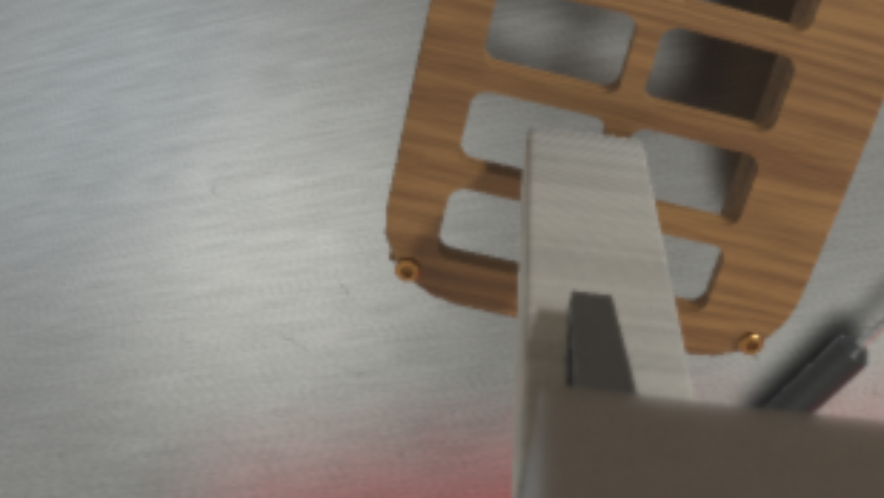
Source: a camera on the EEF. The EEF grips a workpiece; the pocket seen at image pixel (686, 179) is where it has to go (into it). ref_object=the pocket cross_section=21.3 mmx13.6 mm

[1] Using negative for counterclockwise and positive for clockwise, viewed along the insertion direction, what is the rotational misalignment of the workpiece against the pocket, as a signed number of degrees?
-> -6.2°
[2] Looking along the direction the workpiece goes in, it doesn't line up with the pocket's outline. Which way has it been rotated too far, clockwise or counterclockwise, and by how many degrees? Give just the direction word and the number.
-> counterclockwise 6.2
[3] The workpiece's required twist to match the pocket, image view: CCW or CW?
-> CW
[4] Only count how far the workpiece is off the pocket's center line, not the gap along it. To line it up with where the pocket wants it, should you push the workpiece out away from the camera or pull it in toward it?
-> Push out
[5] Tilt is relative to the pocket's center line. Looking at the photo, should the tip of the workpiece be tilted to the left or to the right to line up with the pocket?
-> To the right.
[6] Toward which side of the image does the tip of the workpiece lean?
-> Left
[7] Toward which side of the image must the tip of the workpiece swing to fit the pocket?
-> Right
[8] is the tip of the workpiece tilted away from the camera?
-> yes
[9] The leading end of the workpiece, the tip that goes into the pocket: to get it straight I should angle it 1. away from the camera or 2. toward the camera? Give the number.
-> 2
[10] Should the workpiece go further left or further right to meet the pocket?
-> right
